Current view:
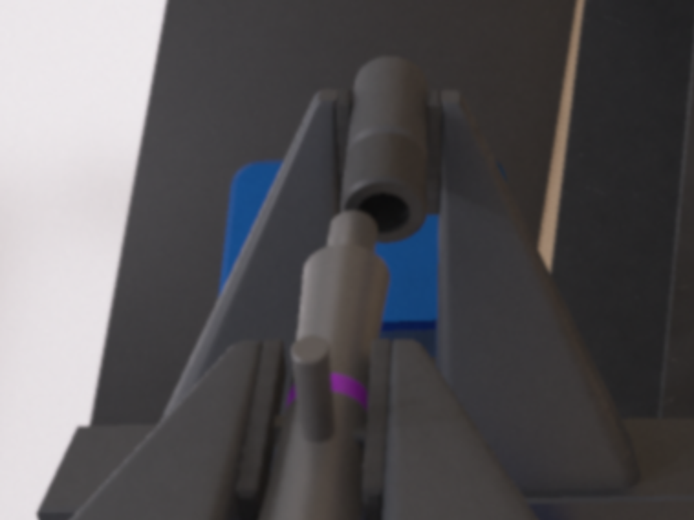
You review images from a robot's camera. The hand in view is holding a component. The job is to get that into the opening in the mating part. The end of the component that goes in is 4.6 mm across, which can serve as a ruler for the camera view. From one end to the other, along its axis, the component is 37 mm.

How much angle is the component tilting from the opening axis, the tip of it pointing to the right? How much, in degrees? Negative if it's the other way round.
2

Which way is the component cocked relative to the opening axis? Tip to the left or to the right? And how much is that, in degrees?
right, 2°

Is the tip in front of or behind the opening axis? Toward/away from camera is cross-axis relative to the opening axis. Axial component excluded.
behind

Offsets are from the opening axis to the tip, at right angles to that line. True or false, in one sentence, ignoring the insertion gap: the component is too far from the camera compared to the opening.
True, it is too far from the camera.

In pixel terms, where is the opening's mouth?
(383, 213)

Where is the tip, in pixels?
(354, 227)

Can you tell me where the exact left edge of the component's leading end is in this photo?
(330, 225)

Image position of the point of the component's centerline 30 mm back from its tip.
(315, 496)

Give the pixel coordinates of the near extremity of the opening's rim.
(385, 192)

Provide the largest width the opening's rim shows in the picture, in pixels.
53 px

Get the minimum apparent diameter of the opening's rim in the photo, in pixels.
40 px

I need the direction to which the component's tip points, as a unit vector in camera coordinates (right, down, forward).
[-0.02, -0.60, 0.80]

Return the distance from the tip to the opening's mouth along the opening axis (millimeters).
1.1 mm

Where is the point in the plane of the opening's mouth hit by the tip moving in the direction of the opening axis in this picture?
(354, 220)

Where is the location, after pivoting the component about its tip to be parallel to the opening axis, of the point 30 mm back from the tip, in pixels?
(327, 495)
